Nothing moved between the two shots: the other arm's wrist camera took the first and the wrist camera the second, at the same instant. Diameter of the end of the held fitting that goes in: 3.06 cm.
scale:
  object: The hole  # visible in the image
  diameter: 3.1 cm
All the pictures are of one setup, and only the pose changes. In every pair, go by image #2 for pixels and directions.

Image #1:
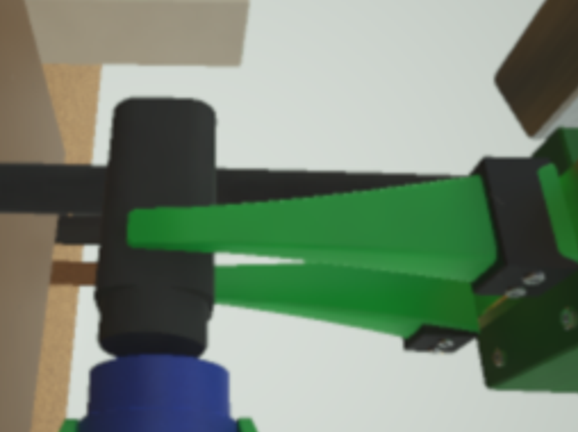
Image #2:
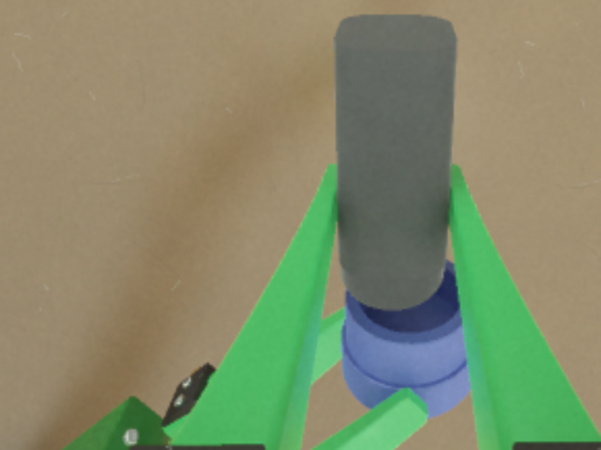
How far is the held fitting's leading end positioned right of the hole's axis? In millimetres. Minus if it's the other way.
-5.3

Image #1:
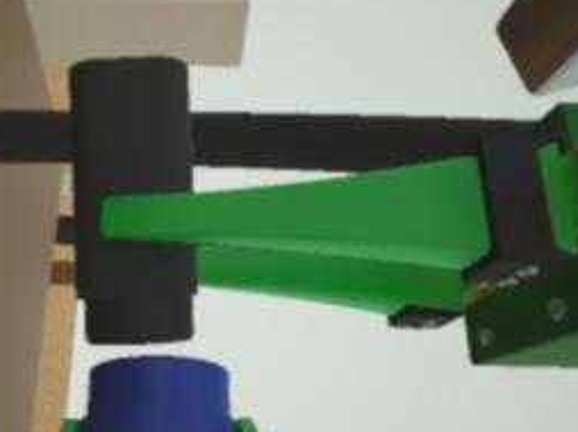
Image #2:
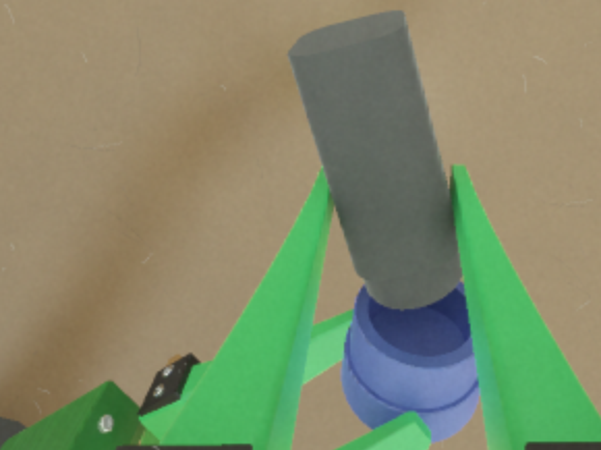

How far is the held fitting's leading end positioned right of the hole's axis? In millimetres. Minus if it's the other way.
-3.1

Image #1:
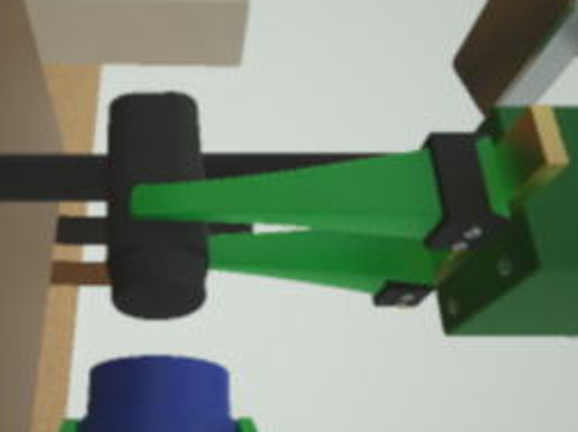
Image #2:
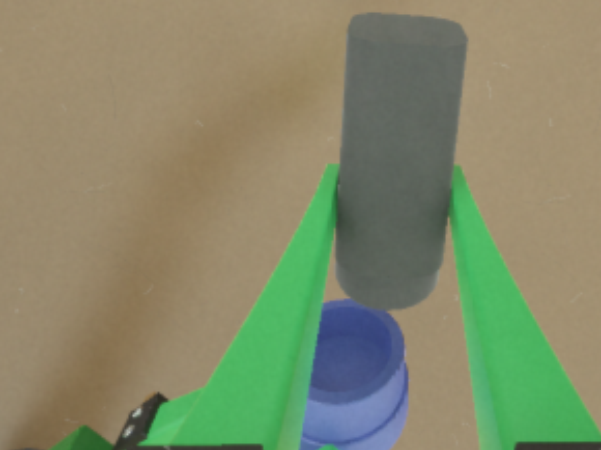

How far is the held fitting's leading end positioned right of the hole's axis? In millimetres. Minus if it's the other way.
+13.6

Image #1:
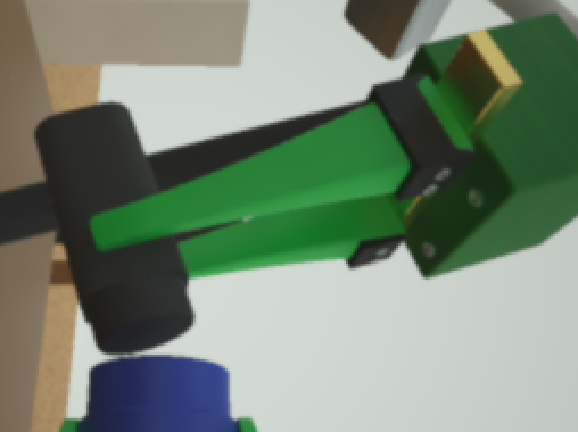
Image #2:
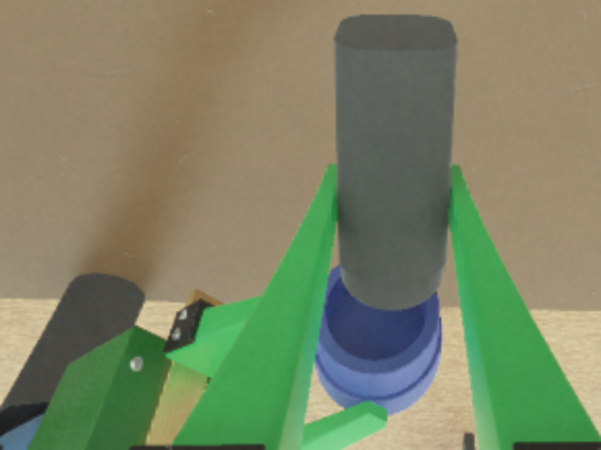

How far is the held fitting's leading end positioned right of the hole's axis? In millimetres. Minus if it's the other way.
+4.9
